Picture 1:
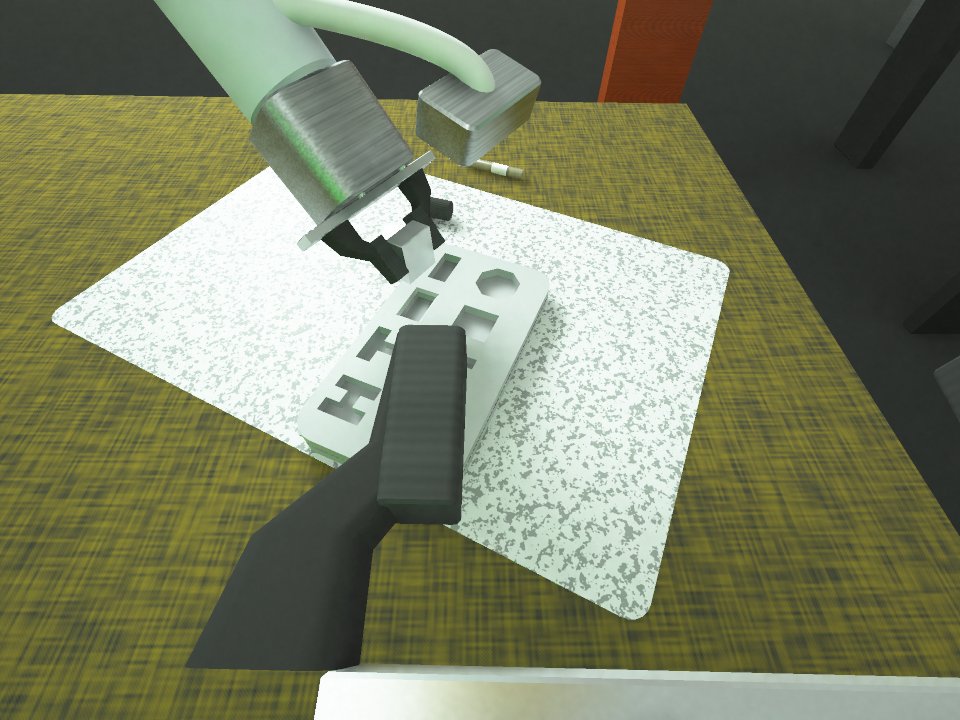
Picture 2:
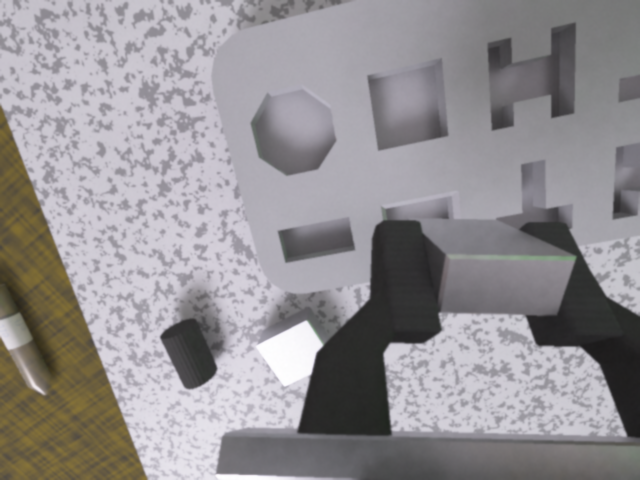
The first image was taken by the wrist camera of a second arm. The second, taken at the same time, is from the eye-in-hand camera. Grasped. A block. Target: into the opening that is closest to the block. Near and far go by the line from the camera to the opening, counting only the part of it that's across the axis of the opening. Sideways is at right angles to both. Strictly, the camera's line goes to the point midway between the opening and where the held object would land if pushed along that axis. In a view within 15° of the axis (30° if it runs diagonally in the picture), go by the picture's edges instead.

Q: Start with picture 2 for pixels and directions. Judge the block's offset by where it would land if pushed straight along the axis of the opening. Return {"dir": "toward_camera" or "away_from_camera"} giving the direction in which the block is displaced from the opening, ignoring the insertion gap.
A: {"dir": "toward_camera"}
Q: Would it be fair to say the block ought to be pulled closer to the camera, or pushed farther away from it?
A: pushed
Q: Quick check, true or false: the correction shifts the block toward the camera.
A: False
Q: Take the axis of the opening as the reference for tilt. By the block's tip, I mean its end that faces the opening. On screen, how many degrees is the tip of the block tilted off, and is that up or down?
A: 4°, up
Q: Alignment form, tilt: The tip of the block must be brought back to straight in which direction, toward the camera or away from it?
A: The tip must be brought back 3° away from the camera.
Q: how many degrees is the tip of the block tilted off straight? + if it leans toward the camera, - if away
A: +3°
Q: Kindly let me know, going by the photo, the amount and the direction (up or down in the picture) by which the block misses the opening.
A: Down, 1 mm
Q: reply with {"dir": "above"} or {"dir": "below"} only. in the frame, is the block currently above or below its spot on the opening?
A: {"dir": "below"}
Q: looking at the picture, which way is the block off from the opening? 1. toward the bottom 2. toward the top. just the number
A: 1
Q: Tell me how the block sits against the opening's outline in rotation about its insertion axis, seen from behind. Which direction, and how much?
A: Clockwise, 12 degrees
